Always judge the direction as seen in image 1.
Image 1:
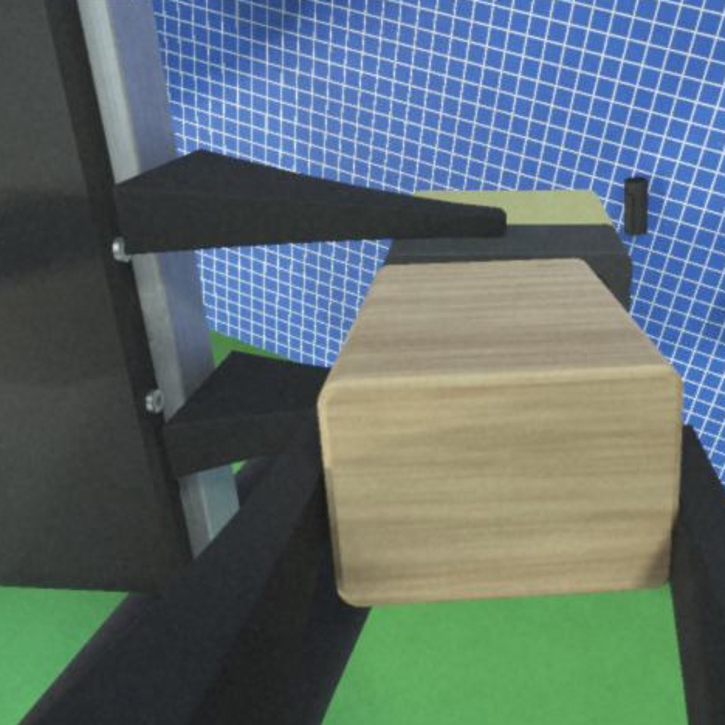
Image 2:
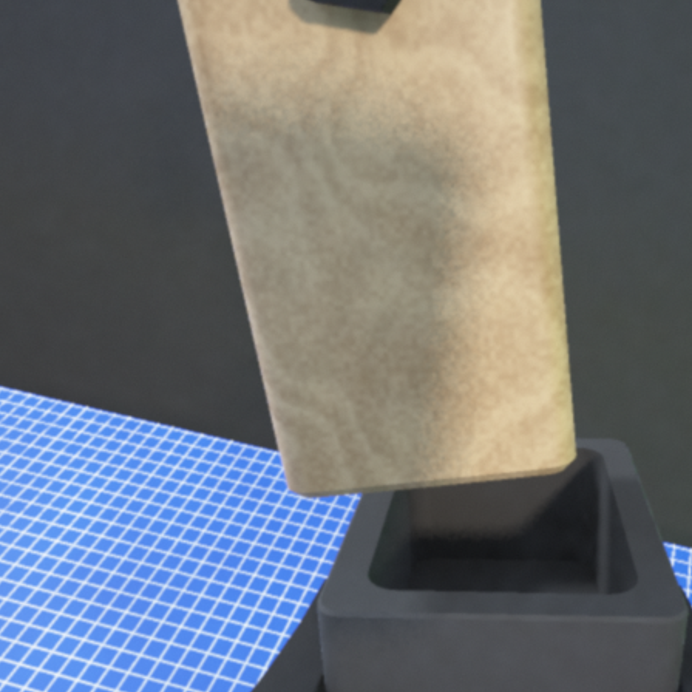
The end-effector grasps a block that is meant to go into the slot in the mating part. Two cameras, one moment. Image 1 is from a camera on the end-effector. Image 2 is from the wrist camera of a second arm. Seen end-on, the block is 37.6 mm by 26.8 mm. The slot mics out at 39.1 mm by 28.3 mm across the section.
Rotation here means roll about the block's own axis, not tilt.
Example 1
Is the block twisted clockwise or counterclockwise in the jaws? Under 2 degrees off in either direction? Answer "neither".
counterclockwise
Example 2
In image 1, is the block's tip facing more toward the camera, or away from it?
away
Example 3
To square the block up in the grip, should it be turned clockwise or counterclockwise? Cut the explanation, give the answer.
clockwise
